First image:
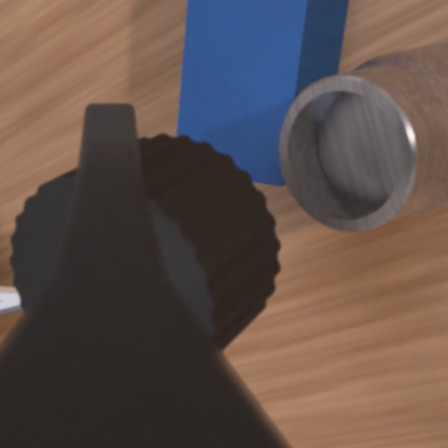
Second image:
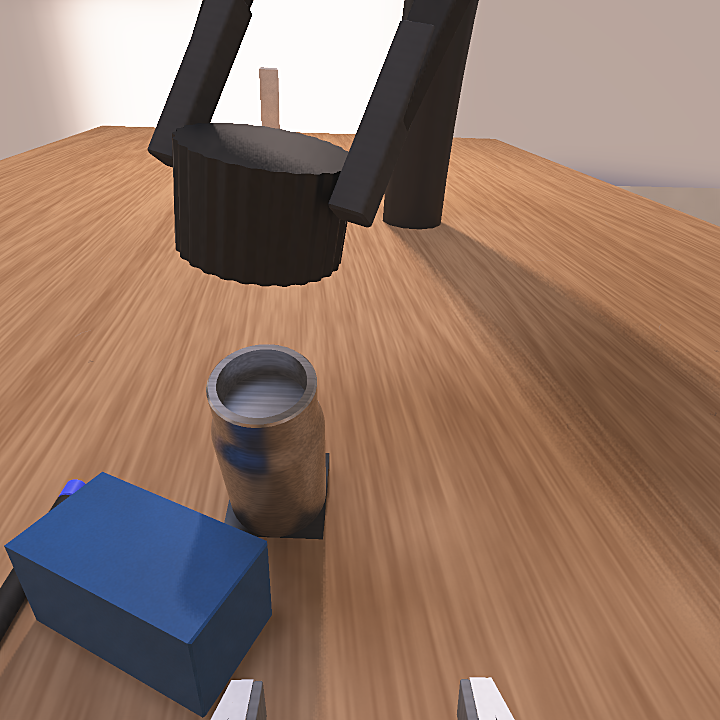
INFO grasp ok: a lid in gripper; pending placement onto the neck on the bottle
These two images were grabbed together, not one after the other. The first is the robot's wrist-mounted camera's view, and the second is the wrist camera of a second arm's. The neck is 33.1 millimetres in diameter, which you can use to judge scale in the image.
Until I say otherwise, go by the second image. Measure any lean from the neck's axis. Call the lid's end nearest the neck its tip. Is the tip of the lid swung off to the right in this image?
No.
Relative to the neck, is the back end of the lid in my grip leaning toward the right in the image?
Yes
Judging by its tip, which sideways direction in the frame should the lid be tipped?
Right
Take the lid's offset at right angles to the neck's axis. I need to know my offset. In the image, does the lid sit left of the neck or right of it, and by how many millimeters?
Right of it, 4.3 mm
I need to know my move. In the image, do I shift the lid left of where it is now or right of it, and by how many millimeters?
Left of it, 4.3 mm
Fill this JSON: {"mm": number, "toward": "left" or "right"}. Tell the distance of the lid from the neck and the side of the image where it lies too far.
{"mm": 4.3, "toward": "right"}
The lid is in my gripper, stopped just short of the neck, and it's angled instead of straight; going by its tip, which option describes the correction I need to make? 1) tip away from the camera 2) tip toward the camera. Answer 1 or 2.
1
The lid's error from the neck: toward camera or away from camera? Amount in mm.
Toward camera, 2.2 mm.
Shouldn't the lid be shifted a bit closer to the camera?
No
